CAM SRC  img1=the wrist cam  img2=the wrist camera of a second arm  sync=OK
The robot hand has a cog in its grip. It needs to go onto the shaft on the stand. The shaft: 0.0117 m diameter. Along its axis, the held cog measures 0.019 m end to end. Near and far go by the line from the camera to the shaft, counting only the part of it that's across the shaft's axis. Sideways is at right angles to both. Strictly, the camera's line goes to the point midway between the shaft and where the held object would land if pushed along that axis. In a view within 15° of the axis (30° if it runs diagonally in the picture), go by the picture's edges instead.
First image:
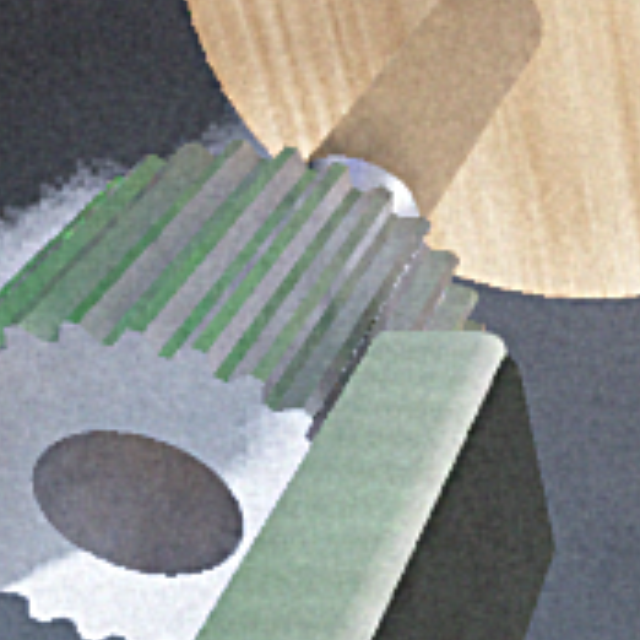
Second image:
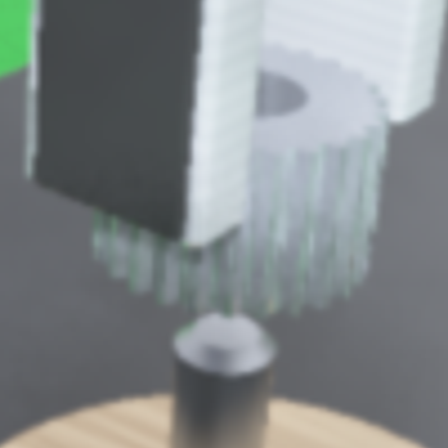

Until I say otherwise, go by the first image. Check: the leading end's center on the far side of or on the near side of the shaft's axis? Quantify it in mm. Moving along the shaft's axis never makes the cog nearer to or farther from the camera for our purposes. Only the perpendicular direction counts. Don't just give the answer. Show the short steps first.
The first image: leading end at [284, 304], shaft at [342, 225]
The second image: leading end at [231, 247], shaft at [226, 330]
Let g be the gap along the axis, d the offset away from the first image's camera, and s the offset to the right in the first image
s ≈ 0.0 mm
In the first image it looks 7.1 mm out along the axis: 0.72 g + 0.7 d = 7.1
In the second image it looks 9.5 mm out along the axis: 0.85 g - 0.5 d + 0.17 s = 9.5
Solving: g = 10.7 mm, d = -0.8 mm
Answer: Near side, 0.8 mm
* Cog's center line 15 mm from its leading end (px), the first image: [175, 455]
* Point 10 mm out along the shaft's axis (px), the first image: [284, 304]
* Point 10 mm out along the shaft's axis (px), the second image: [233, 256]
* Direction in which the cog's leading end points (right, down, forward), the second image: [-0.09, 0.90, 0.42]
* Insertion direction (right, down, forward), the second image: [-0.09, 0.90, 0.42]
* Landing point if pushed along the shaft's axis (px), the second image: [224, 327]
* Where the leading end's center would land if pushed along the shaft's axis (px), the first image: [346, 219]
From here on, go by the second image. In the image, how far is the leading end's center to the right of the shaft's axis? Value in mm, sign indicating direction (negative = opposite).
-0.3
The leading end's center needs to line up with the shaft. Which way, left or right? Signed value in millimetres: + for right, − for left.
0.3
